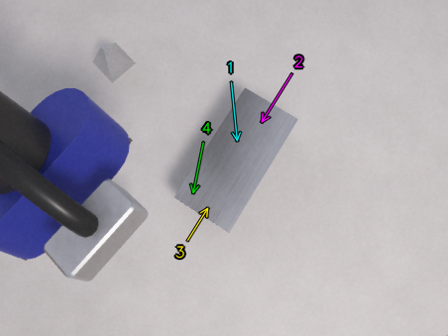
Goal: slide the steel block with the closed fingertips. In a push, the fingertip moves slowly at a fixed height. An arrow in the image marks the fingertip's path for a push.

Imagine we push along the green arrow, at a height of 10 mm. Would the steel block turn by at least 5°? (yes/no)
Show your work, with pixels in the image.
The push goes from (203, 142) to (193, 192).
In the image, it goes mostly down.
The center of mass is at (236, 161).
The push's line passes left of the center of mass.
Pushing down, left of the center of mass, turns it counterclockwise.
Answer: yes
